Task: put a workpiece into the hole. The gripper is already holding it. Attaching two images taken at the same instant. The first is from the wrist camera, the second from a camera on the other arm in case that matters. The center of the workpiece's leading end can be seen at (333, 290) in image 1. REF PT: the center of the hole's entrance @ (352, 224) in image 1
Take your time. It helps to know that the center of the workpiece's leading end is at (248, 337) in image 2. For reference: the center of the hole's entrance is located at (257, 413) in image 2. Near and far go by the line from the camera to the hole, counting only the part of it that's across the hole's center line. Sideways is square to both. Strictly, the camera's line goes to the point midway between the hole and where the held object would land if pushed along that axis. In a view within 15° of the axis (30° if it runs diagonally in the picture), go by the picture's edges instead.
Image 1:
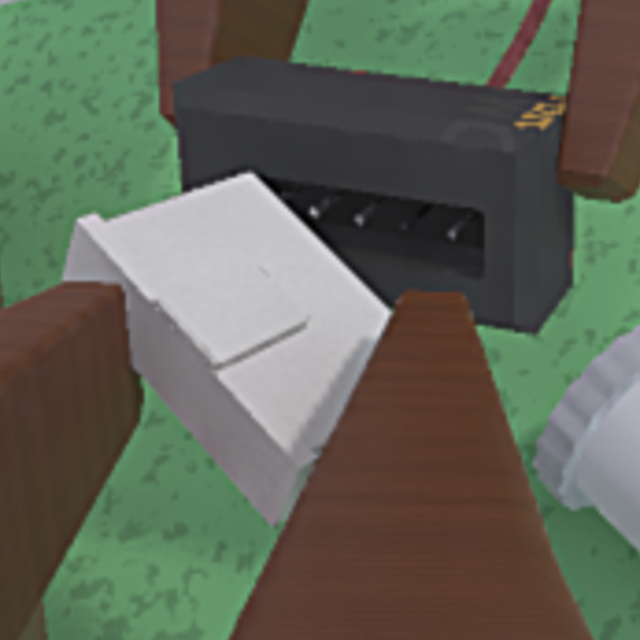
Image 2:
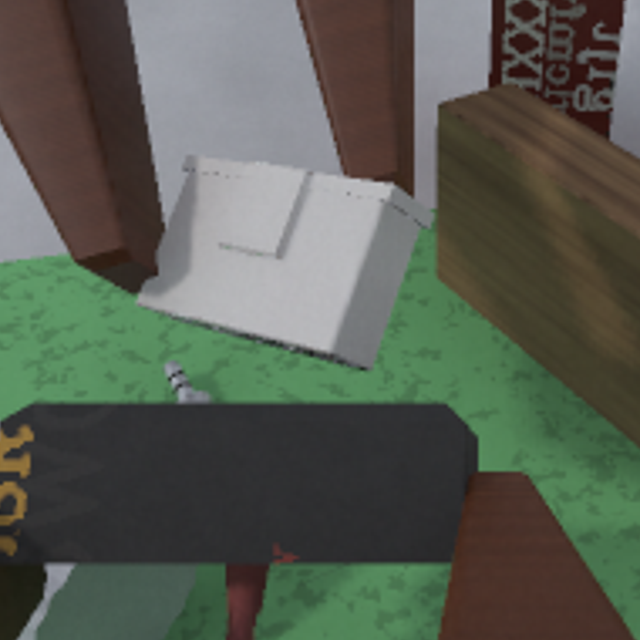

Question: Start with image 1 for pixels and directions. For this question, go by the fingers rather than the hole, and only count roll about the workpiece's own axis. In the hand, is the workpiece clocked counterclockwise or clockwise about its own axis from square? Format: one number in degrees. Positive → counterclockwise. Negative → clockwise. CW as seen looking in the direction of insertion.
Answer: -27
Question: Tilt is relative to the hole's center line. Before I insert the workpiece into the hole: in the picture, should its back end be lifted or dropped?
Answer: Dropped
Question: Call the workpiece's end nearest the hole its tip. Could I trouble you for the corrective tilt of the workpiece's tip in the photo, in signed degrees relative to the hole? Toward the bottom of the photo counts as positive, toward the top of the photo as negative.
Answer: -12°
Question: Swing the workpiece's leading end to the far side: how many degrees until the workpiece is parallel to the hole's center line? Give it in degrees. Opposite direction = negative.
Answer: 12
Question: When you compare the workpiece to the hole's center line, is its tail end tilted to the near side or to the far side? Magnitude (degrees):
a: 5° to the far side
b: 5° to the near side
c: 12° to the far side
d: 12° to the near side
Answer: c
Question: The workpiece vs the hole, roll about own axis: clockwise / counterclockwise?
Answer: Clockwise
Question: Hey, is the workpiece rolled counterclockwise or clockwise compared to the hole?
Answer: Clockwise
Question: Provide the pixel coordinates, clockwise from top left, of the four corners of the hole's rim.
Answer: (226, 170), (484, 209), (484, 280), (231, 238)
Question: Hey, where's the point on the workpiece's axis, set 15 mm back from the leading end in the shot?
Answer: (219, 345)
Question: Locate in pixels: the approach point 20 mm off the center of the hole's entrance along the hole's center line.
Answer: (255, 299)
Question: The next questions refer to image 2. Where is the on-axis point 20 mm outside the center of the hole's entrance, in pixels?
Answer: (268, 246)
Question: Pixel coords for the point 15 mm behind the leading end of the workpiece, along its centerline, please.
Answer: (291, 223)
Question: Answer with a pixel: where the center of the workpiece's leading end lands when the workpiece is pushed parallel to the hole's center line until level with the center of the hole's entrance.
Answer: (242, 416)
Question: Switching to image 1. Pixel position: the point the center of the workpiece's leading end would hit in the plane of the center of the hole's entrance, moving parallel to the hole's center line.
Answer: (374, 255)
